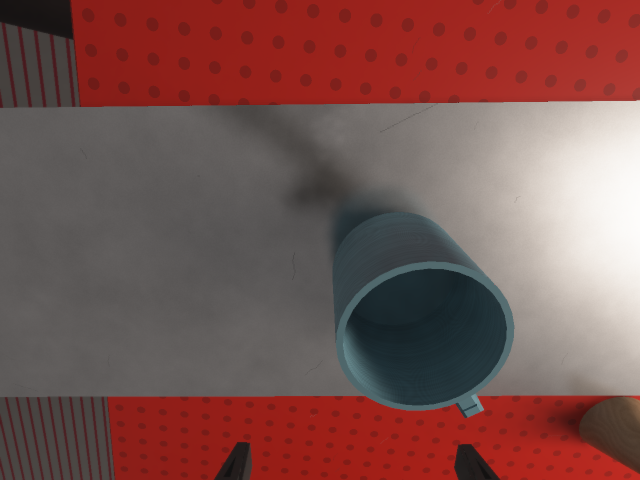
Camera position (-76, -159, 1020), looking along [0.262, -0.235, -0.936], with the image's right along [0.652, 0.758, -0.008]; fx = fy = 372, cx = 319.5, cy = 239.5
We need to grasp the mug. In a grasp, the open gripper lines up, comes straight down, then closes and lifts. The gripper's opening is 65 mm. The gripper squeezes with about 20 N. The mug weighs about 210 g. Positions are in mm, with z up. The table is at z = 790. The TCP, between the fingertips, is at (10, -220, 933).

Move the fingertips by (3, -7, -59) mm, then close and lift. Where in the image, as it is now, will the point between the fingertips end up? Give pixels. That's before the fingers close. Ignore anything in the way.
(336, 353)

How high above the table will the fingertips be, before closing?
84 mm

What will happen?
The fingers miss it, and close on air.

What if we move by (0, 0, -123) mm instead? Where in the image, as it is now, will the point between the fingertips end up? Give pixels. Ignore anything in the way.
(338, 279)

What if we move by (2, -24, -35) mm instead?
(305, 412)

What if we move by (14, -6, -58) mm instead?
(352, 368)

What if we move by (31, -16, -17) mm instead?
(367, 479)

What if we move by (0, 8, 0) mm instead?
(374, 442)
